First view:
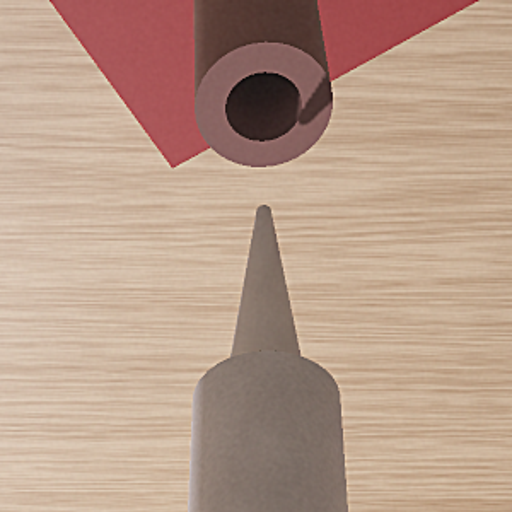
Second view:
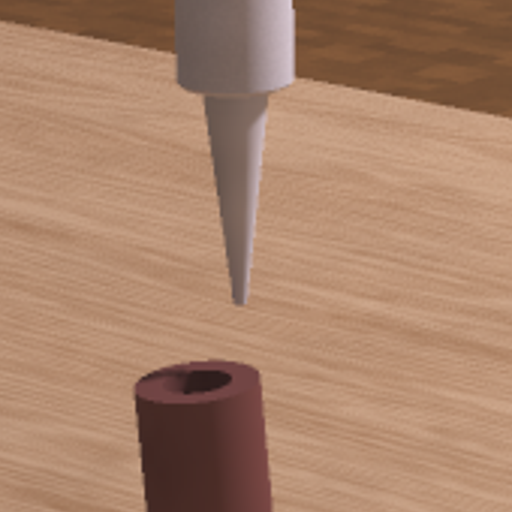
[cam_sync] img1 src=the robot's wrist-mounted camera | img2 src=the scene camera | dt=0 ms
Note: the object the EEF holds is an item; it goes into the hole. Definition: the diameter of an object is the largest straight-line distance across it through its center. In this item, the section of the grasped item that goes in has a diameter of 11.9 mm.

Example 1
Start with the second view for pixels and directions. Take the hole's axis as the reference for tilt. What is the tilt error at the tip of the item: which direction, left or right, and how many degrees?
Left, 3.9°
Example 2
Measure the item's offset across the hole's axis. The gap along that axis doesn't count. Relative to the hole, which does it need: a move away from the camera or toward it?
toward
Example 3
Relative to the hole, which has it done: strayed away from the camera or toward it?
away
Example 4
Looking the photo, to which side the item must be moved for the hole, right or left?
Left
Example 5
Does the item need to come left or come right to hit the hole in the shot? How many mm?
Left, 8.8 mm
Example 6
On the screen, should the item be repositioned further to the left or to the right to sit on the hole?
It should be repositioned further to the left.
